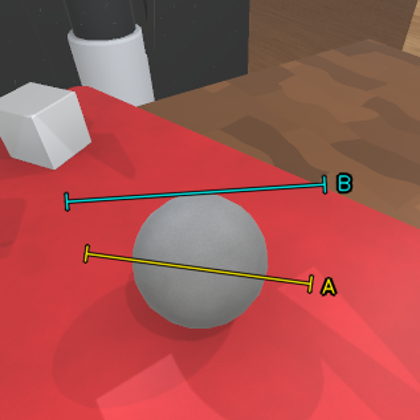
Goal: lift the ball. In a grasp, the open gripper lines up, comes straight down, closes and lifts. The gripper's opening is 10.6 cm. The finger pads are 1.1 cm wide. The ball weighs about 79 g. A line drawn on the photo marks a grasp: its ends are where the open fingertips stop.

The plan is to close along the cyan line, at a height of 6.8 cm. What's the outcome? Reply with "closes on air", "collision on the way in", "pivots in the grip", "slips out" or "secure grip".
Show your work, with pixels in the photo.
Open fingertips: [66, 201] and [324, 184]
Way in: clear.
Between the pads: nothing. They close 0.5 cm short of it.
Answer: closes on air
